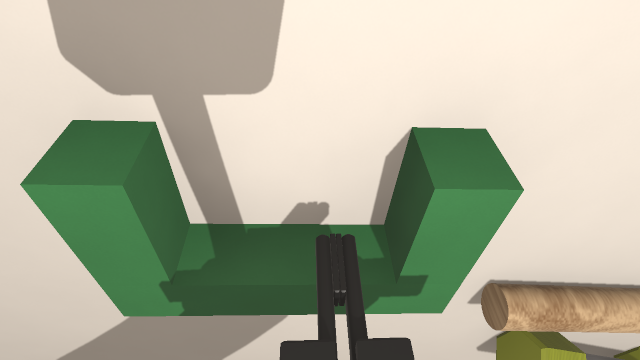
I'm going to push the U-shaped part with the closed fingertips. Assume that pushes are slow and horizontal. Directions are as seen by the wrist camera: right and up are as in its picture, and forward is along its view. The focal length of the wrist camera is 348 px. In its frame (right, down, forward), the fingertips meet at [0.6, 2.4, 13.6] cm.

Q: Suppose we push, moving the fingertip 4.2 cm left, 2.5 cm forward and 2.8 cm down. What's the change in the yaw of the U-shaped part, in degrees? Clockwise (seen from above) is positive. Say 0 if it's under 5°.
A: 0

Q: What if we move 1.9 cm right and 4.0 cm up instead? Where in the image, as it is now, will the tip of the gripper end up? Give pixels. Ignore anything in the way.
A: [384, 139]
